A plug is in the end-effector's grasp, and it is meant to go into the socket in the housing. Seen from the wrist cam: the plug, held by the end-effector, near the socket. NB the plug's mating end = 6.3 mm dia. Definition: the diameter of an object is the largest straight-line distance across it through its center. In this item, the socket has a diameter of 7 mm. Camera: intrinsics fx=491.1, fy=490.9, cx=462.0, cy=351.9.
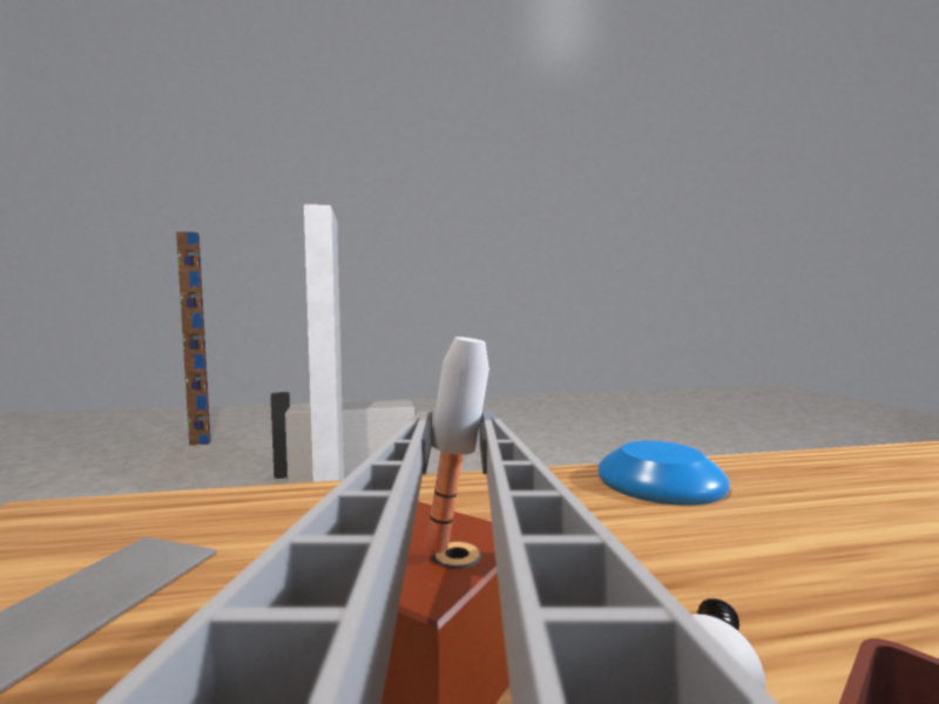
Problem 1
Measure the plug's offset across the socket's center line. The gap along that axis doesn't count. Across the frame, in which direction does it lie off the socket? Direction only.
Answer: left
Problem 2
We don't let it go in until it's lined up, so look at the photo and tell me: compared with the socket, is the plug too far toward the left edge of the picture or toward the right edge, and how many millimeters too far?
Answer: Toward the left edge, 5.8 mm
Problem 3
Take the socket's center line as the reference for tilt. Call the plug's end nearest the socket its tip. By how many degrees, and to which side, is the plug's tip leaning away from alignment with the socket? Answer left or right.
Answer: 9 degrees, left
